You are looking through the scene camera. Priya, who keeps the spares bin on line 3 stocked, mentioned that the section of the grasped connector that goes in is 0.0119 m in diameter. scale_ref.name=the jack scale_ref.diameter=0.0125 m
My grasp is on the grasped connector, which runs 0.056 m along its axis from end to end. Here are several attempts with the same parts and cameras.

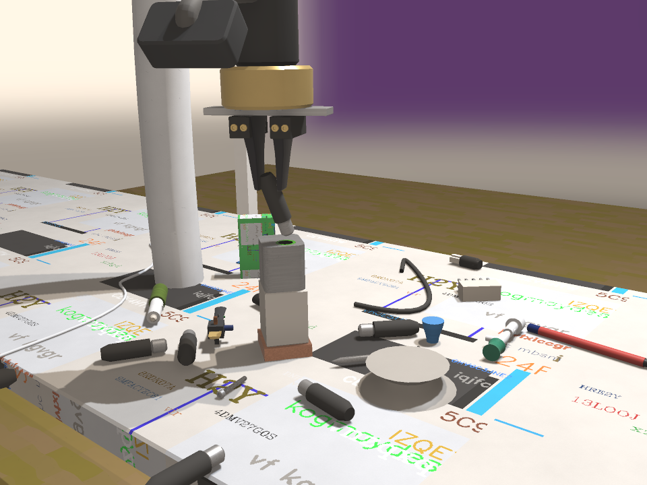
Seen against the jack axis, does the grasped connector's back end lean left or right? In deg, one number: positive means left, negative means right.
18

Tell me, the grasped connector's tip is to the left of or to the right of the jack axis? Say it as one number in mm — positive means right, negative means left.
2.7

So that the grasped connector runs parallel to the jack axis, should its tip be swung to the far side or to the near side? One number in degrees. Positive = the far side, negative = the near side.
-8
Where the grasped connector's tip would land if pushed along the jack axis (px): [288, 241]

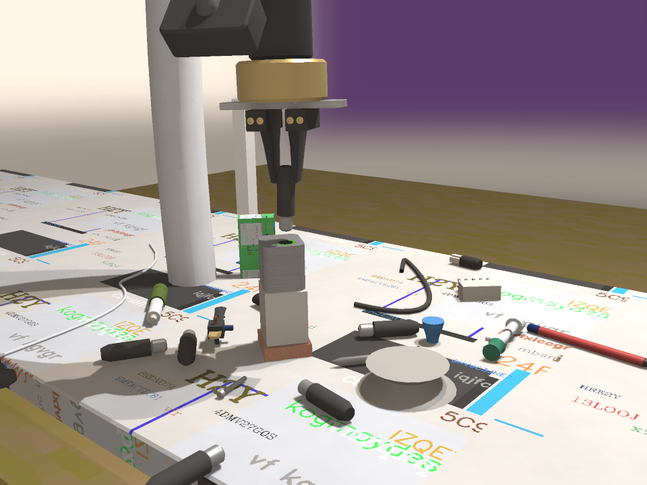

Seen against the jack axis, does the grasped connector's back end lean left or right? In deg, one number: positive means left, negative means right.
-1

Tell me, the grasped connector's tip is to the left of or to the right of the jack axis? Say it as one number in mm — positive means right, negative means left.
0.6

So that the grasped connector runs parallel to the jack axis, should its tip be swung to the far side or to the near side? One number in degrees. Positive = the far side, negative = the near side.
-3
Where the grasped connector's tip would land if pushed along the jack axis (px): [286, 239]

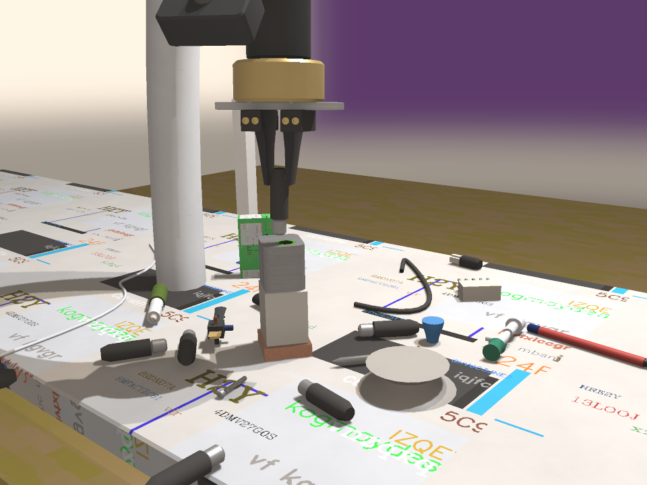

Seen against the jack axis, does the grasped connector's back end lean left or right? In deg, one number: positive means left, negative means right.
-2

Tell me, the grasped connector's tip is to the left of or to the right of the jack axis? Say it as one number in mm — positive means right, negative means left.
-5.1

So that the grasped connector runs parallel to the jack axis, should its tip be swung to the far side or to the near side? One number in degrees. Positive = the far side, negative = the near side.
0
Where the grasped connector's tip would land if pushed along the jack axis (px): [279, 243]

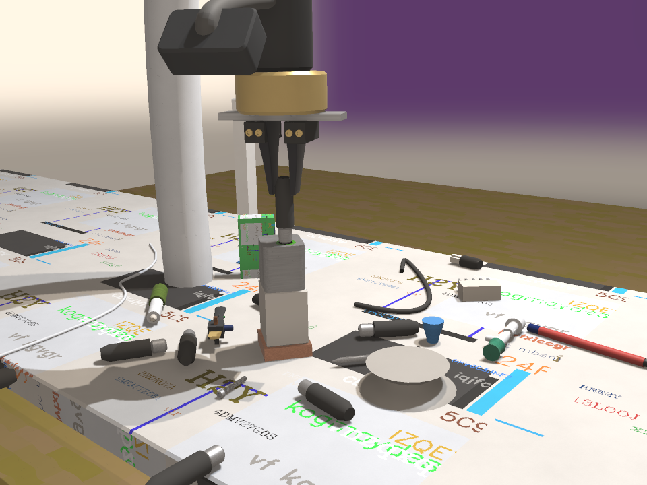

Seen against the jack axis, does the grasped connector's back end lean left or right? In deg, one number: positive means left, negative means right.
0

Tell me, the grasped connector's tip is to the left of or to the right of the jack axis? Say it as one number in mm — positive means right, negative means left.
0.0

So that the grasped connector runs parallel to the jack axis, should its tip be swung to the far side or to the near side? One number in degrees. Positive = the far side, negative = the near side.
0
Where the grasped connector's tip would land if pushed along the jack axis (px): [285, 242]

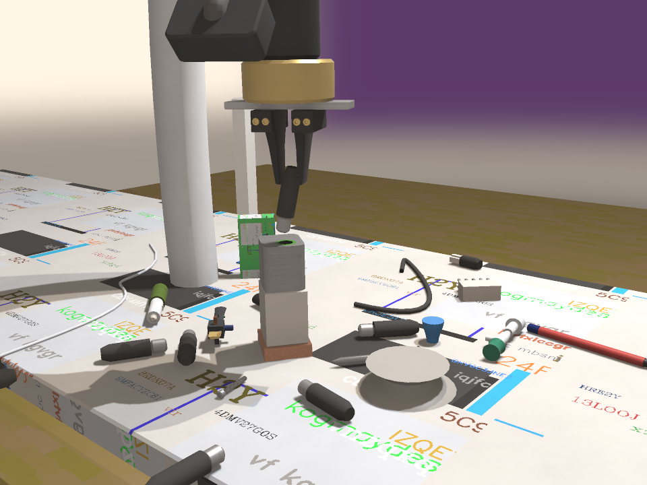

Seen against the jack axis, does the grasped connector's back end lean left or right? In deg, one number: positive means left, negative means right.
-11

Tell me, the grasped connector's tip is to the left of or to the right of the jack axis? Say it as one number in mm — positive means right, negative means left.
-2.4

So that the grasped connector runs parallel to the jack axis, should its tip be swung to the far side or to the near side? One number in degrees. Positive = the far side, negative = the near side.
-3
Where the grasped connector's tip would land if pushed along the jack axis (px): [282, 242]

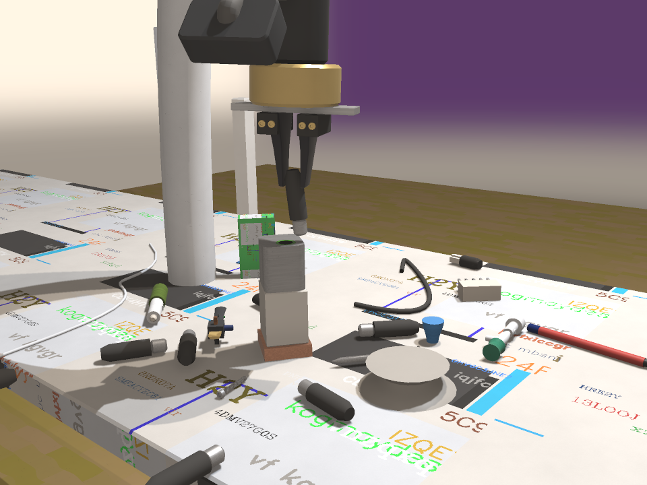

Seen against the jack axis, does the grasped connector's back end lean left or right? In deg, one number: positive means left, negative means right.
6

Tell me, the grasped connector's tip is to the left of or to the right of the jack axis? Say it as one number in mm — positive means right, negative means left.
13.1

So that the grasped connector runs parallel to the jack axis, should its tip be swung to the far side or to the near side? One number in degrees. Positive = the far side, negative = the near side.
1
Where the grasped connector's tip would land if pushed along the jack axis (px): [301, 241]

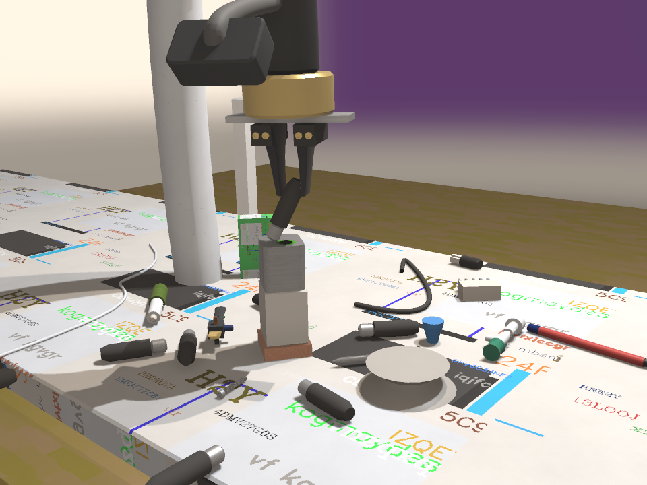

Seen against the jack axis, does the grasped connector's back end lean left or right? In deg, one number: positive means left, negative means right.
-25

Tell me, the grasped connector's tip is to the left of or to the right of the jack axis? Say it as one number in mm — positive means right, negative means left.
-11.6
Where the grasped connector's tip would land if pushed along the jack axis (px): [271, 242]

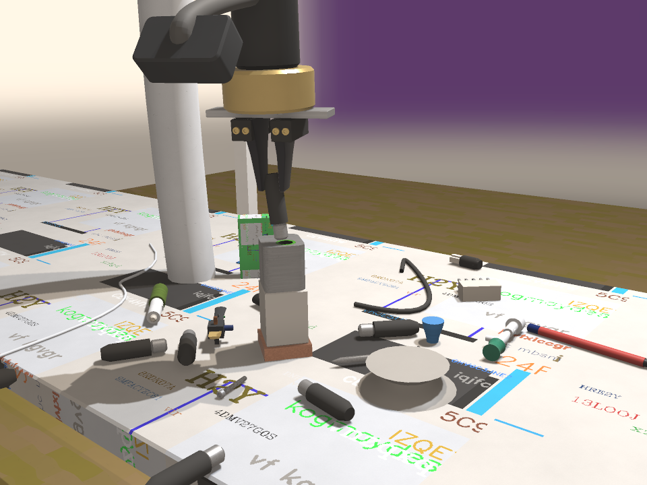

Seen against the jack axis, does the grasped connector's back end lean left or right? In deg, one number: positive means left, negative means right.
7

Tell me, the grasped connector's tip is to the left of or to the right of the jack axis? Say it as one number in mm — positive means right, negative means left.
-3.3

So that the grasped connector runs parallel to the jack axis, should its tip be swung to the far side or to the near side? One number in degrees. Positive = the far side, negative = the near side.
6
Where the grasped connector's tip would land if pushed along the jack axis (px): [281, 243]
